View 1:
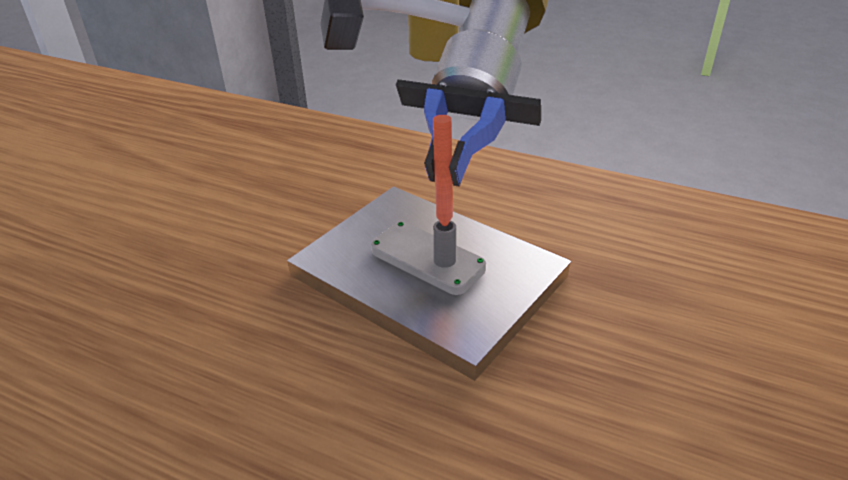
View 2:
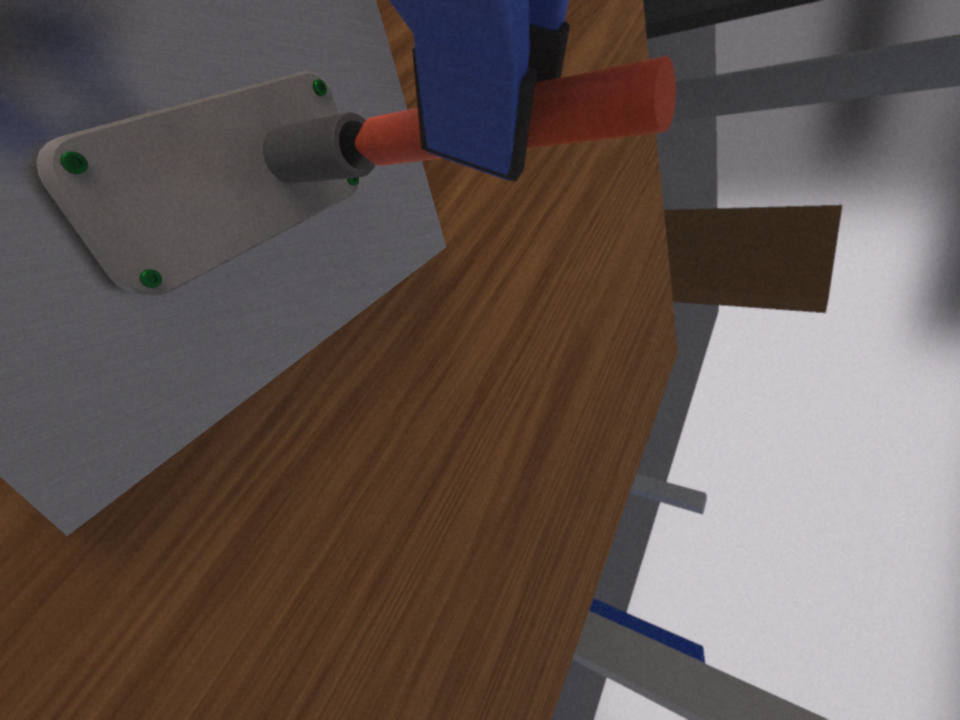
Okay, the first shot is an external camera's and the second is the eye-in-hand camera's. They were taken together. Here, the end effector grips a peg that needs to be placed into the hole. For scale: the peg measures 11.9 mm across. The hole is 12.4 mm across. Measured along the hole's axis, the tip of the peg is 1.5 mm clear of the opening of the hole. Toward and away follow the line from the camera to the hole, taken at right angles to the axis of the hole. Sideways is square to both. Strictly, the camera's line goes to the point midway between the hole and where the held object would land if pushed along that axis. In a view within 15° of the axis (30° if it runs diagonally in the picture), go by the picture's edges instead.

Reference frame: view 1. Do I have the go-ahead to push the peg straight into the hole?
Yes. It's lined up and straight, so guide it straight in.
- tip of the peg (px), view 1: (444, 224)
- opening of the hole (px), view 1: (444, 226)
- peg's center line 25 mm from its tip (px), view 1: (444, 194)
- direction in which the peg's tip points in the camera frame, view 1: [0.04, 0.81, 0.58]
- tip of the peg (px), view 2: (360, 144)
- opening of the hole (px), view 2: (356, 145)
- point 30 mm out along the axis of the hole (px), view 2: (442, 132)
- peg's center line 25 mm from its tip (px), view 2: (428, 133)
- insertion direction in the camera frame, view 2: [-0.82, -0.14, 0.56]
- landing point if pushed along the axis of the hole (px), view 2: (356, 145)
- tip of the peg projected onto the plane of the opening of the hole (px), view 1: (444, 225)
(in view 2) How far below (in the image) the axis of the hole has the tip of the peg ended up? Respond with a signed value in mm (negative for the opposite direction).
0.0
